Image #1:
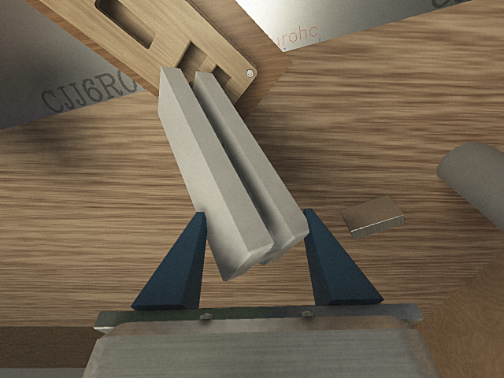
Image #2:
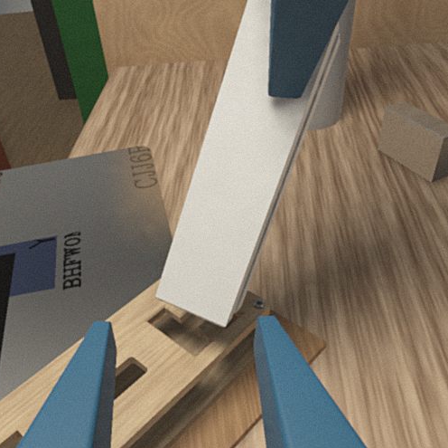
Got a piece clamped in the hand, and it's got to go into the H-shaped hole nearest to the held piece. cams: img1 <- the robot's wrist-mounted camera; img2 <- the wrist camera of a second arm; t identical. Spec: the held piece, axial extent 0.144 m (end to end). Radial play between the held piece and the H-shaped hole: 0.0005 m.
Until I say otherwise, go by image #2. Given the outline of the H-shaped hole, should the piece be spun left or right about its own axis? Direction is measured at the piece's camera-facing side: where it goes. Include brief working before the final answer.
Across its tip, its midline runs from [169, 290] to [231, 316]
Matched to the H-shaped hole, that would run from [176, 288] to [225, 319]
So it's rolled about 22° right
Final answer: left
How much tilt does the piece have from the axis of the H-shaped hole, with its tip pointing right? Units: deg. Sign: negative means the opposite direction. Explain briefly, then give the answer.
Tip at [199, 303]
50 mm back along its center line: [230, 215]
If it were straight, that would be at [191, 230]
The difference has a component of 42.6 px right
At about 2.05 px/mm, that's 42.6 / 2.05 = 20.8 mm
Its tail end leans asin(20.8 / 50) = 25° that way, so its tip points left
Final answer: -25
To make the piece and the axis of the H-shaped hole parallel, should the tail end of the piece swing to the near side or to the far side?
near side
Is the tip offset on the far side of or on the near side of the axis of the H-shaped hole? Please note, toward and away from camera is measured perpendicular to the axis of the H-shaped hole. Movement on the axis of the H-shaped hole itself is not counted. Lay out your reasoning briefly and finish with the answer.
Image #2: tip at [199, 303], H-shaped hole at [194, 316]
Image #1: tip at [184, 92], H-shaped hole at [198, 80]
Let g be the gap along the axis, d the offset away from image #2's camera, and s the offset to the right in image #2
s ≈ 4.1 mm
In image #2 it looks 6.5 mm out along the axis: 0.67 g + 0.74 d - 0.01 s = 6.5
In image #1 it looks 15.1 mm out along the axis: 0.27 g - 0.81 d + 0.53 s = 15.1
Solving: g = 20.0 mm, d = -9.3 mm
Final answer: near side
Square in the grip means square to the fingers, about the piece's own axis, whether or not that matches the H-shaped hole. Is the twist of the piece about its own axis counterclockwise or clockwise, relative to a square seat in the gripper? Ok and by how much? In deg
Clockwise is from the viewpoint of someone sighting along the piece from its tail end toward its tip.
25° clockwise
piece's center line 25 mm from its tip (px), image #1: [193, 112]
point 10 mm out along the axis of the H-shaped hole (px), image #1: [196, 82]
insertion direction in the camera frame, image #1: [-0.01, -0.60, 0.80]
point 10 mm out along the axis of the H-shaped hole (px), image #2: [192, 304]
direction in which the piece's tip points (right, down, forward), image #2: [-0.29, 0.91, 0.30]
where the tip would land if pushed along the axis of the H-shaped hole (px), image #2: [202, 327]
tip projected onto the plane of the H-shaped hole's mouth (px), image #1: [189, 87]
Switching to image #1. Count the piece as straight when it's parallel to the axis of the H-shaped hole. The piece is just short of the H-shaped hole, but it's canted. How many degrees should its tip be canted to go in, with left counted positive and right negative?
-25°
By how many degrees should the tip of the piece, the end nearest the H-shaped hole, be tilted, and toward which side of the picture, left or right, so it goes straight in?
25° to the right
